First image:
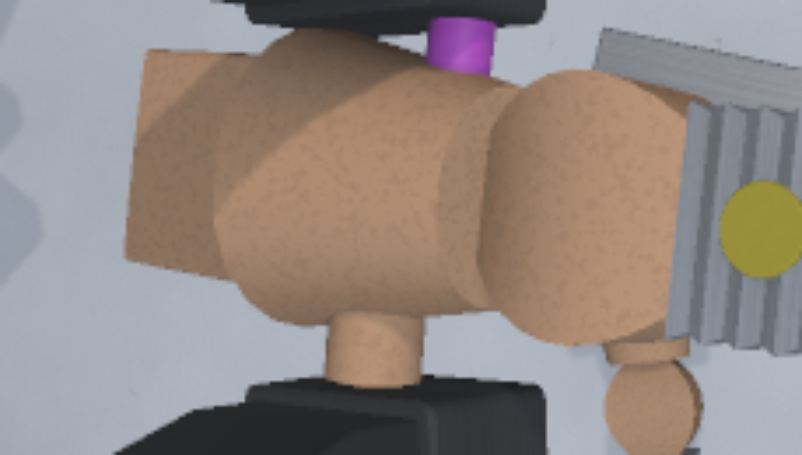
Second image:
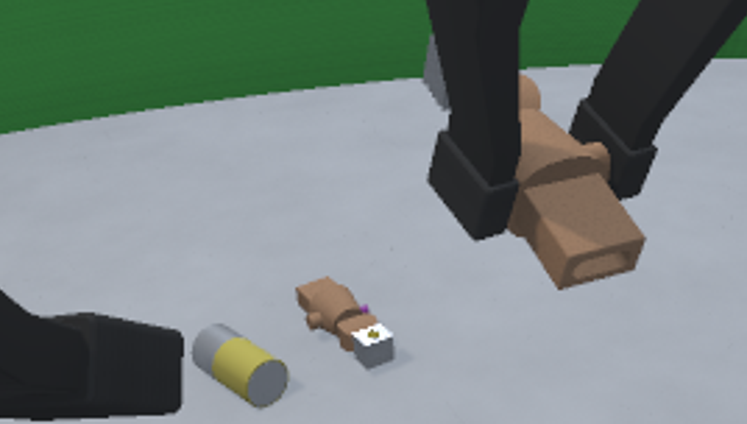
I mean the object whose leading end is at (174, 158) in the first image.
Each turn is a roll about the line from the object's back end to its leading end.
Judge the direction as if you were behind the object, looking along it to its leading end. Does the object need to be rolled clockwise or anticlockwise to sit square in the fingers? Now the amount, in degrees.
anticlockwise, 3°
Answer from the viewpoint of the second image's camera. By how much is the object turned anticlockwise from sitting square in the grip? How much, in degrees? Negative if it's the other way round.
+3
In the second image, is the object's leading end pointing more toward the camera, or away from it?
toward
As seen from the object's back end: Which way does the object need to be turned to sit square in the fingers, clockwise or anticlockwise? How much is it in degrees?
anticlockwise, 3°
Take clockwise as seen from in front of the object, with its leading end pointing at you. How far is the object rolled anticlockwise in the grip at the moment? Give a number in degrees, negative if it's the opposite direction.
+3
